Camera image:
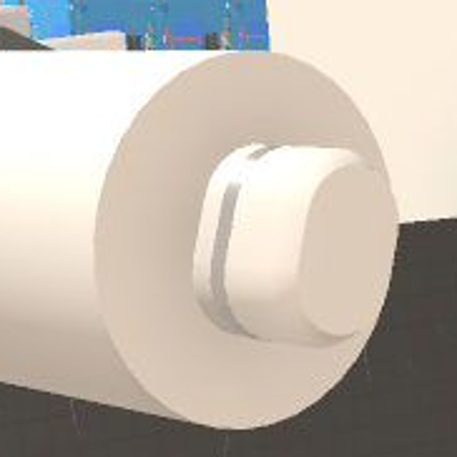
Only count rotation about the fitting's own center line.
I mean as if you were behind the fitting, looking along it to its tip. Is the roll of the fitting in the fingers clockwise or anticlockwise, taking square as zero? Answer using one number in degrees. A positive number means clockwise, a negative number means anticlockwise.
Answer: -20

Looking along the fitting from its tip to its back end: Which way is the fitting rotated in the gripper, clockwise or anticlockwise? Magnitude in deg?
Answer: clockwise, 20°
